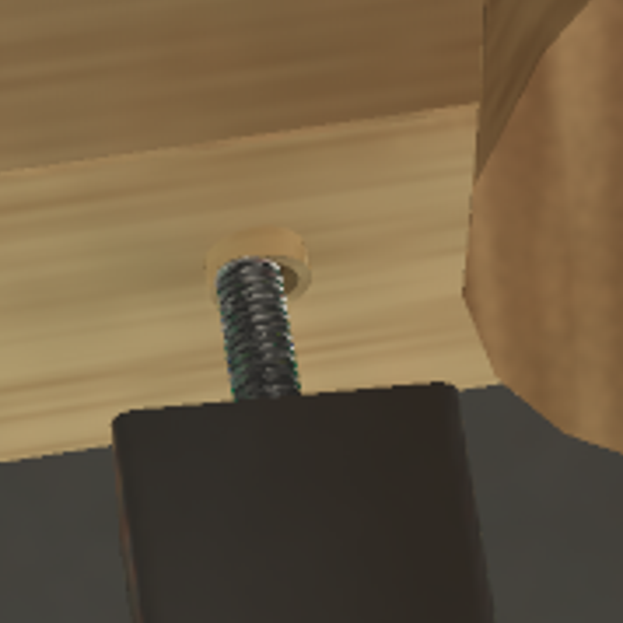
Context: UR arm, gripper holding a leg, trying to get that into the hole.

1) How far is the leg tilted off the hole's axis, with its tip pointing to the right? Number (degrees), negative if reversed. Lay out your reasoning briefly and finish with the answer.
Tip at (247, 272)
20 mm back along its center line: (281, 486)
If it were straight, that would be at (298, 481)
The difference has a component of 17.6 px to the left
At about 12.35 px/mm, that's 17.6 / 12.35 = 1.4 mm
Its tail end leans asin(1.4 / 20) = 4° that way, so its tip points to the right
So: 4
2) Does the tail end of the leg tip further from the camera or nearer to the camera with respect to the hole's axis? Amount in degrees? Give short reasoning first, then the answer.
If it were straight, the leg would be seen about 58° from end-on
It's seen about 59° from end-on
Its tail end leans 59 - 58 = 1° further from the camera, so its tip points nearer to the camera
So: Further, 1°
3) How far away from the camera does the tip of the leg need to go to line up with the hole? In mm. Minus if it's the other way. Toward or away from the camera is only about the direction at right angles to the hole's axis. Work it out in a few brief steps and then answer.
Tip at (247, 272), hole at (261, 285)
Gap along the axis ≈ 0.3 mm
Pushed straight in, it lands at (246, 269)
Its miss has a component of 19.6 px nearer to the camera
Scale that way ≈ 6.0 px/mm
Offset = 19.6 / 6.0 = 3.3 mm
So: 3.3
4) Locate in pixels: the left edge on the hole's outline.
(224, 294)
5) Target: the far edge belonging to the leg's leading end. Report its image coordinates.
(251, 288)
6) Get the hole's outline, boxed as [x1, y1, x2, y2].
[224, 263, 298, 307]
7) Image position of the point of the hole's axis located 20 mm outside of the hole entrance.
(312, 492)
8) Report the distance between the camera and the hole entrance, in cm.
15.8 cm
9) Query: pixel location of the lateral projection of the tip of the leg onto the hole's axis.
(262, 289)
